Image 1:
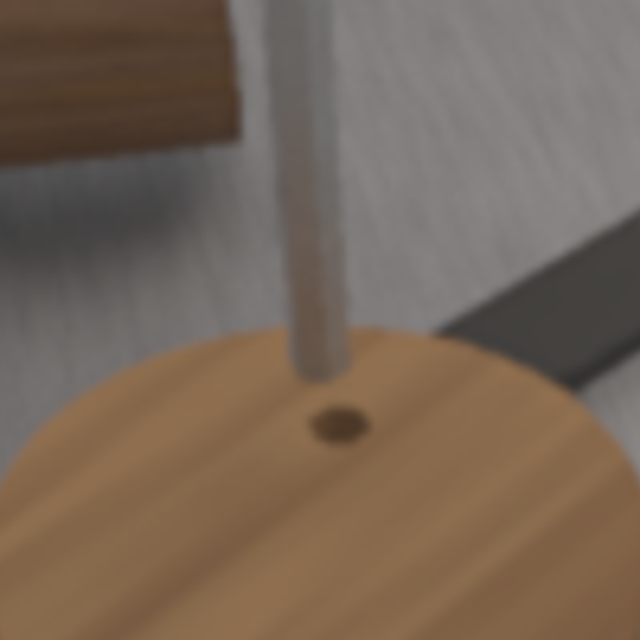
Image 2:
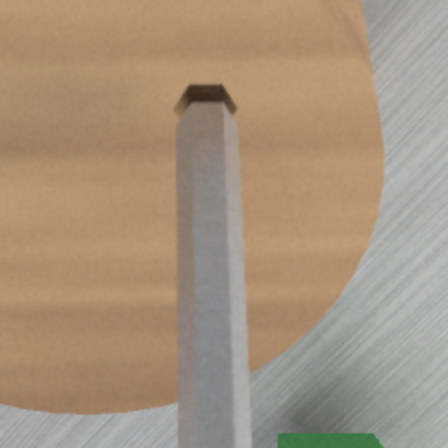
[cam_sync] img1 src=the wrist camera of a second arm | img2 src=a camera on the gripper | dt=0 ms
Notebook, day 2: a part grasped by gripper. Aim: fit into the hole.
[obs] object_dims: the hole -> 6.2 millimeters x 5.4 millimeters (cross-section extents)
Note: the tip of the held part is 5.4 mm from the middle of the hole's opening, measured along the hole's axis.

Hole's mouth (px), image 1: (339, 425)
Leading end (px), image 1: (320, 368)
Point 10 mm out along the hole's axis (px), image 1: (335, 334)
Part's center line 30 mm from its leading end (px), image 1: (299, 63)
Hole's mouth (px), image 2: (205, 109)
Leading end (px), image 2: (206, 123)
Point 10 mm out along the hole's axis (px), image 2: (208, 172)
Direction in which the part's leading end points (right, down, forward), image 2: [0.00, -0.78, 0.63]
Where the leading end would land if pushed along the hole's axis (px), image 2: (205, 90)
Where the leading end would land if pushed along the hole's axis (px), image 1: (323, 416)

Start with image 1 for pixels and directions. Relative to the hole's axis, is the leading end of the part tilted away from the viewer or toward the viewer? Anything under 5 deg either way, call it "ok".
ok

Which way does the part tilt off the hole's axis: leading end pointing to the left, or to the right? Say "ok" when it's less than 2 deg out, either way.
ok

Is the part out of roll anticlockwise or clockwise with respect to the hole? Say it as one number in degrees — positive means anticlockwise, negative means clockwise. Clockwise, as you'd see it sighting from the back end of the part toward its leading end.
-1

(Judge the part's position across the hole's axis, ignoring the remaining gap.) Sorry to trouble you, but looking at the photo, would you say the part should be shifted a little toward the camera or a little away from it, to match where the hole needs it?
toward

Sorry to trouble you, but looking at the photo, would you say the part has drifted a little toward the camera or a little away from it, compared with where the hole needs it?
away
